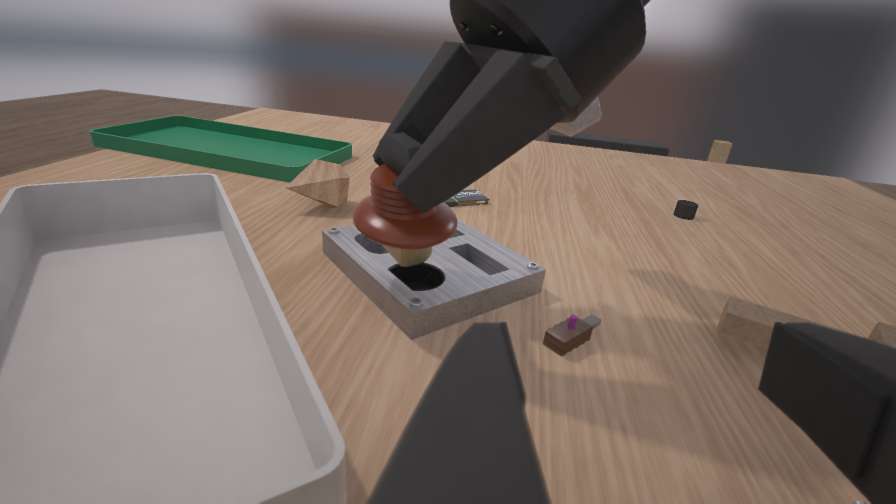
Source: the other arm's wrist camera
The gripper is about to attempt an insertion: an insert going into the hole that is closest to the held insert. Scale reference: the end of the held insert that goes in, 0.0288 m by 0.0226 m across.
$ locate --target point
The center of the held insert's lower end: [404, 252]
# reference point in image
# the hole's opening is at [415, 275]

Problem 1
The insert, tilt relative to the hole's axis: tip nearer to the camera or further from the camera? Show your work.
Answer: Tip at [404, 252]
50 mm back along its center line: [405, 162]
If it were straight, that would be at [409, 159]
The difference has a component of 2.8 px nearer to the camera
At about 0.56 px/mm, that's 2.8 / 0.56 = 5.0 mm
Its tail end leans asin(5.0 / 50) = 6° that way, so its tip points further from the camera
Final answer: further

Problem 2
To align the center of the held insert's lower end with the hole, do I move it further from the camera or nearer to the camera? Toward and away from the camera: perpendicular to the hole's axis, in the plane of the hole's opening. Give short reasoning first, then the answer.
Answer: Tip at [404, 252], hole at [415, 275]
Gap along the axis ≈ 12.8 mm
Pushed straight in, it lands at [403, 273]
Its miss has a component of 1.5 px further from the camera
Scale that way ≈ 0.9 px/mm
Offset = 1.5 / 0.9 = 1.7 mm
Final answer: nearer

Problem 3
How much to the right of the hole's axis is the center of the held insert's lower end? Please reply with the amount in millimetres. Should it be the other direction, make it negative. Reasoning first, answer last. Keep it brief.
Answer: Tip at [404, 252], hole at [415, 275]
Gap along the axis ≈ 12.8 mm
Pushed straight in, it lands at [403, 273]
Its miss has a component of 11.8 px to the left
Scale that way ≈ 1.86 px/mm
Offset = 11.8 / 1.86 = 6.3 mm
Final answer: -6.3

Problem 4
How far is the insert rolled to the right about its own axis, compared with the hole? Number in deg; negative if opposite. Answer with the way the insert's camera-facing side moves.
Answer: -5

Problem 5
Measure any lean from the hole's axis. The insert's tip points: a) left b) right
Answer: b

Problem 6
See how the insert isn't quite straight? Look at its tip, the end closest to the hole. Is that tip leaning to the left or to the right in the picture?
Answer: Right

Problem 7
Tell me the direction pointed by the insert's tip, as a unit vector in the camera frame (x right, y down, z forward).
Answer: [-0.05, 0.85, 0.53]

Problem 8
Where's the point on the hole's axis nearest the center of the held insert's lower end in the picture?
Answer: [416, 254]
